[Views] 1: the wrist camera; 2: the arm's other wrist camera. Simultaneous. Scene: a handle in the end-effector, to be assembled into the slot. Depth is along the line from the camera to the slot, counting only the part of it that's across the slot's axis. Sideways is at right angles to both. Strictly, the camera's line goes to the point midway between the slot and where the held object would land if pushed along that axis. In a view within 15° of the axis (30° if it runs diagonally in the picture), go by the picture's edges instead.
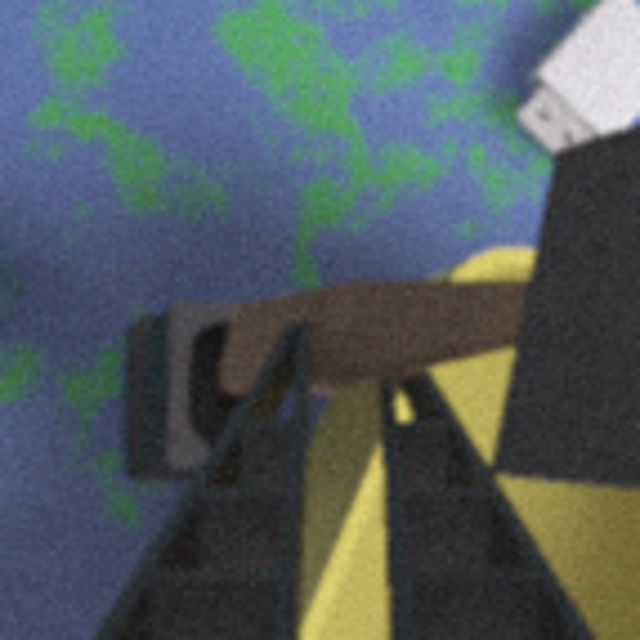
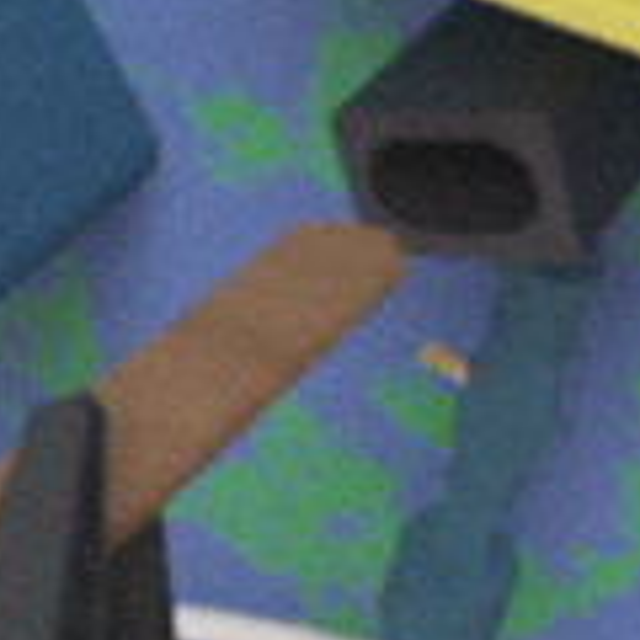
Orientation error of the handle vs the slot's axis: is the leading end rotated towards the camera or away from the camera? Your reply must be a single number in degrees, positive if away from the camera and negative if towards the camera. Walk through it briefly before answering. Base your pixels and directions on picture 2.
If it were straight, the handle would be seen about 44° from end-on
It's seen about 38° from end-on
Its rear end leans 44 - 38 = 6° towards the camera, so its leading end points away from the camera
So: 6

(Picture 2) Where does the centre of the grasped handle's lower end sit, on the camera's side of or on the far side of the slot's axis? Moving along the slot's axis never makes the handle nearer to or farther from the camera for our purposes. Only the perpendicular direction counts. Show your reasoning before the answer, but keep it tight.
Leading end at (363, 238), slot at (451, 186)
Gap along the axis ≈ 10.4 mm
Pushed straight in, it lands at (412, 186)
Its miss has a component of 26.6 px away from the camera
Scale that way ≈ 7.39 px/mm
Offset = 26.6 / 7.39 = 3.6 mm
So: Far side

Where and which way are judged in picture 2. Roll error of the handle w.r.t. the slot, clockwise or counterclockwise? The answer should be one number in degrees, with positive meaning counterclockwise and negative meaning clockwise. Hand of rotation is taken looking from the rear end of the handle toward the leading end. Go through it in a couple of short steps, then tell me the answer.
Across its leading end, its midline runs from (327, 229) to (399, 247)
Matched to the slot, that would run from (328, 237) to (399, 238)
So it's rolled about 13° clockwise
So: -13

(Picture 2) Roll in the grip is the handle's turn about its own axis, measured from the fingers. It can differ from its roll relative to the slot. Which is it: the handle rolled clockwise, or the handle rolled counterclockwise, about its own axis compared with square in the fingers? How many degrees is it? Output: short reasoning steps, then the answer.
Across its leading end, its midline runs from (327, 229) to (399, 247)
Square in the fingers, that would run from (328, 238) to (398, 238)
So it's rolled about 14° clockwise
So: Clockwise, 14°

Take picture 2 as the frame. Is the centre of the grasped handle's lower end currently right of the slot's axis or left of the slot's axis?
Left

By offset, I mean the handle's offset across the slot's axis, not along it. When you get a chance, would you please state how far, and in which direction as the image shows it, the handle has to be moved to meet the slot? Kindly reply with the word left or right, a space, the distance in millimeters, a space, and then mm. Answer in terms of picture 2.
right 2.8 mm
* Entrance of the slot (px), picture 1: (223, 384)
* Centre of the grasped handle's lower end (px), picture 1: (234, 348)
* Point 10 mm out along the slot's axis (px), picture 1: (234, 379)
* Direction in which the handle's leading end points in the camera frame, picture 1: [-0.34, 0.10, 0.94]
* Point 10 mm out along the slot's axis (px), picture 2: (404, 236)
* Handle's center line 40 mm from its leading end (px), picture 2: (130, 439)
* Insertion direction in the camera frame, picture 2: [0.54, -0.37, 0.75]
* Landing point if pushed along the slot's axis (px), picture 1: (223, 354)
